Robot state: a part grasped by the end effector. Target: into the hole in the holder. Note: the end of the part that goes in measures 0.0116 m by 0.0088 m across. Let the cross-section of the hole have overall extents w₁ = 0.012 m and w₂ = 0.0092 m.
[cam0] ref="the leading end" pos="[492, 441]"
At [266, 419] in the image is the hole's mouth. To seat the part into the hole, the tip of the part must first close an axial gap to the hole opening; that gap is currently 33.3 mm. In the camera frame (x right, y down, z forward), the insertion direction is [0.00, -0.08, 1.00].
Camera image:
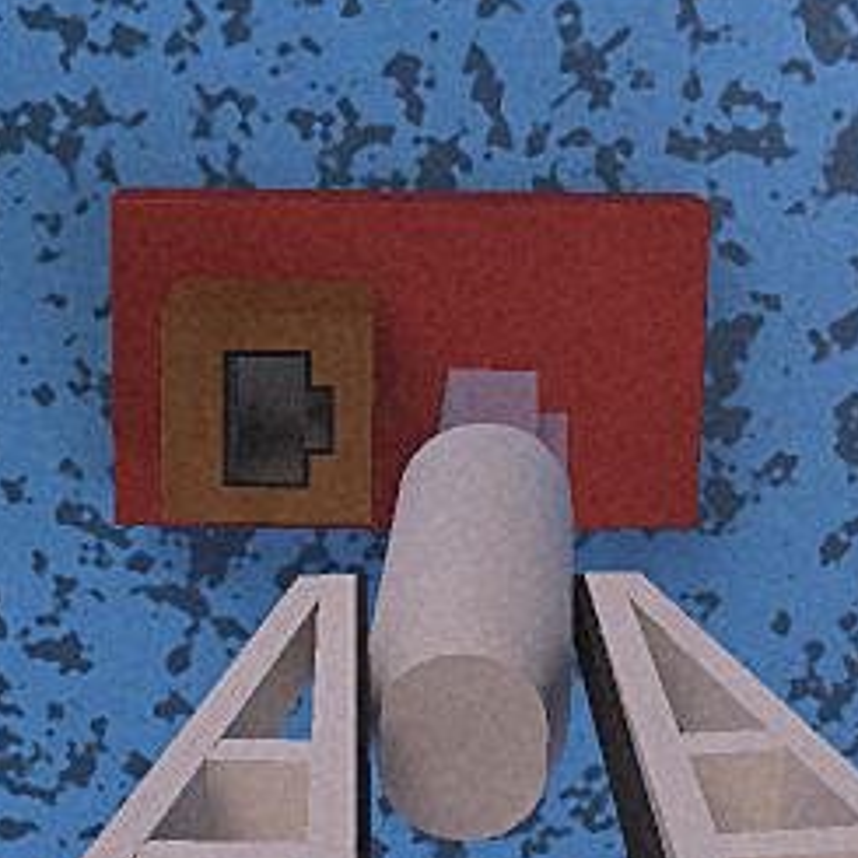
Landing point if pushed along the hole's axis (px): [466, 345]
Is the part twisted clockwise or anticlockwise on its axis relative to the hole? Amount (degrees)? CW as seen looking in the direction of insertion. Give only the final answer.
Anticlockwise, 0.7 deg
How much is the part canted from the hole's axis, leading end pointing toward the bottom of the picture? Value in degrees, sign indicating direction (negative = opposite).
-7.2
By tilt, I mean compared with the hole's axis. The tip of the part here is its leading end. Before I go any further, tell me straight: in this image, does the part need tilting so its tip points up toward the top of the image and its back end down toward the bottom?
No
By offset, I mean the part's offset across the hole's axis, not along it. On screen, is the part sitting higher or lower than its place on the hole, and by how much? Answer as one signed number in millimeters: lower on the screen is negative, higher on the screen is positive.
+7 mm
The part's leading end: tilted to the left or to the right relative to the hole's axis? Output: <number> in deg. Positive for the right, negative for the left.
6.1
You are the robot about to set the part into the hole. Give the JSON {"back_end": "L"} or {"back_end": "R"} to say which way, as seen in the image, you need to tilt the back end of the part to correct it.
{"back_end": "R"}
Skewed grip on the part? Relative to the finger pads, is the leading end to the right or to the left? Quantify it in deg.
Right, 6.0 deg
